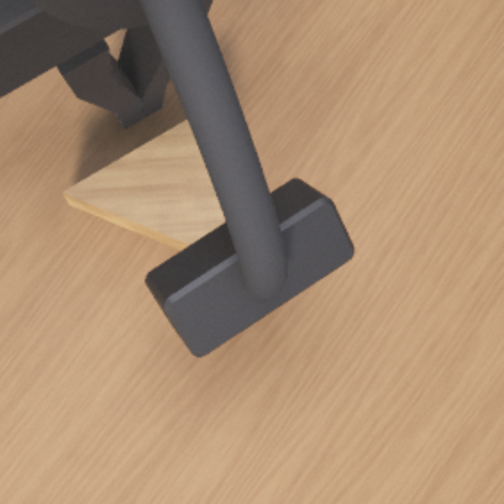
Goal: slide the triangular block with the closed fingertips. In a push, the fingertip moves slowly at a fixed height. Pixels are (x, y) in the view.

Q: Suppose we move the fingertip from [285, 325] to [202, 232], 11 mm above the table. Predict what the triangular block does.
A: It slides along with almost no turn.
